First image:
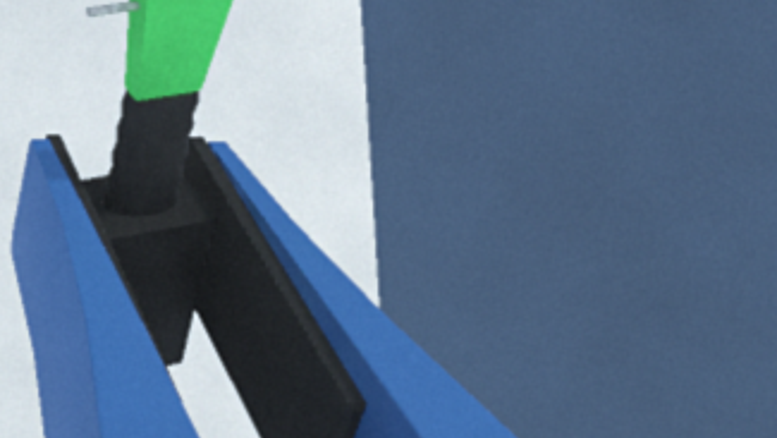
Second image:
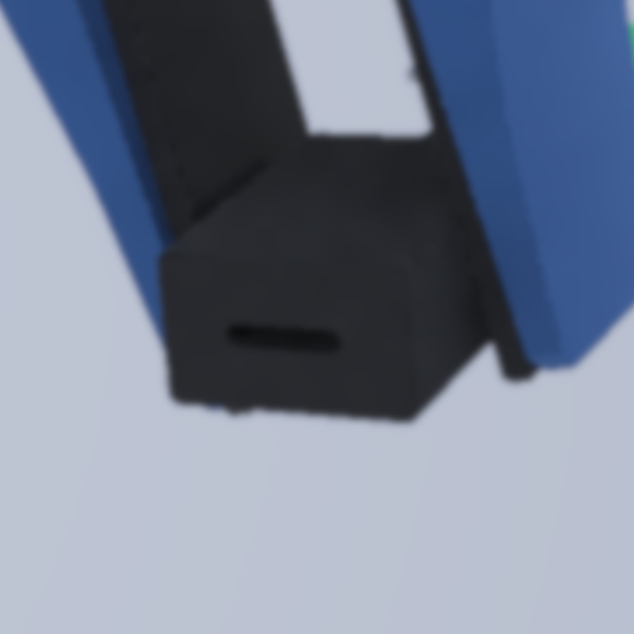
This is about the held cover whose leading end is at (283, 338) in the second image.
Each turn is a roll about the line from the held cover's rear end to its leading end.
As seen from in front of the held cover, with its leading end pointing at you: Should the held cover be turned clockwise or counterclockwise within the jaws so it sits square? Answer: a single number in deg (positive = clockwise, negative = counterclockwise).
-12
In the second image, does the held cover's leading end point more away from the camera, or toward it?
toward
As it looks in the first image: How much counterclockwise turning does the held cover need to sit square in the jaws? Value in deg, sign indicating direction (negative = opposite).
-12
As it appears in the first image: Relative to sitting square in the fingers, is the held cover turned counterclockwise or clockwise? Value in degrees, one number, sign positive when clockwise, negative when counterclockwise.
-12
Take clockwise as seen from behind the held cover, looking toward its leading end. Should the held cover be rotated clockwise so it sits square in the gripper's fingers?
yes
